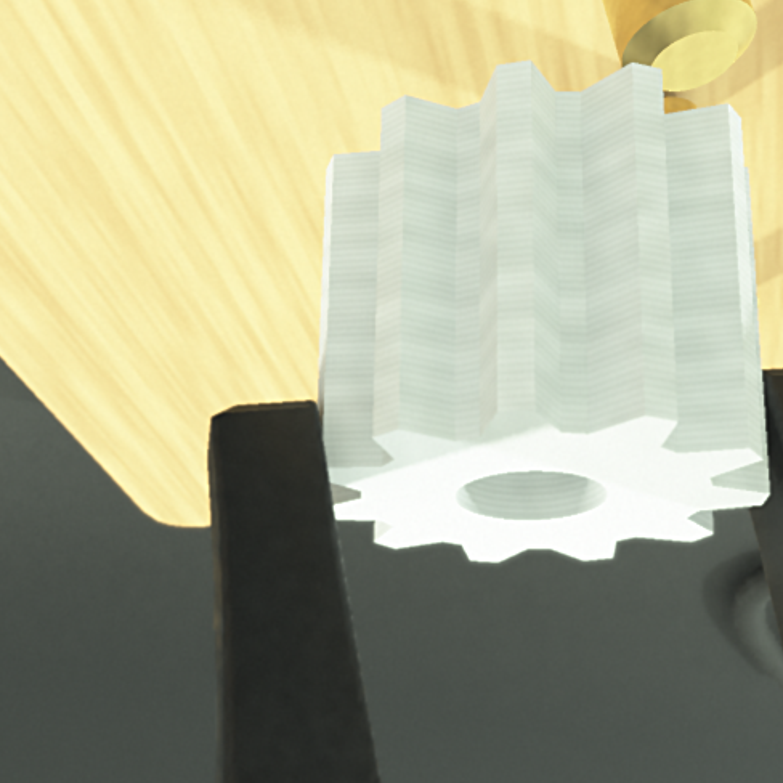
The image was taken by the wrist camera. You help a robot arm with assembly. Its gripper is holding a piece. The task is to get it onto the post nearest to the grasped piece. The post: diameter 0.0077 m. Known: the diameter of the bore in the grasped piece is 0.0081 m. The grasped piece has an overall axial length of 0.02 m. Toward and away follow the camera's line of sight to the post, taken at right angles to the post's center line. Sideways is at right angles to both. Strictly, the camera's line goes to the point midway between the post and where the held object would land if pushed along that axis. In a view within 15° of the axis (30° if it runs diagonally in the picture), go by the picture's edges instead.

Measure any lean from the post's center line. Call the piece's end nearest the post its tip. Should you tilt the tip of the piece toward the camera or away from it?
away

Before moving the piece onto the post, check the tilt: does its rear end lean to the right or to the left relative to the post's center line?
Left

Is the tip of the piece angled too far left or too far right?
Too far right

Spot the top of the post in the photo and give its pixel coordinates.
[693, 61]

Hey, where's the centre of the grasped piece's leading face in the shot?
[526, 184]

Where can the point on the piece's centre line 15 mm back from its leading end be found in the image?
[529, 413]

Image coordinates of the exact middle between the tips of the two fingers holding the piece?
[524, 405]

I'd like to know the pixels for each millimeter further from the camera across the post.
10.5

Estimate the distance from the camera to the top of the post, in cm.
10.0 cm

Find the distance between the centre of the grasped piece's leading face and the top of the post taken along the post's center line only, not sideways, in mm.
6.9

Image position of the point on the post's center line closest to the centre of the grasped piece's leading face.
[721, 150]

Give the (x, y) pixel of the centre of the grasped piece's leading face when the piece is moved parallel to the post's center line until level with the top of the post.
[505, 97]

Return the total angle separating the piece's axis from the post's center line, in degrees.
11
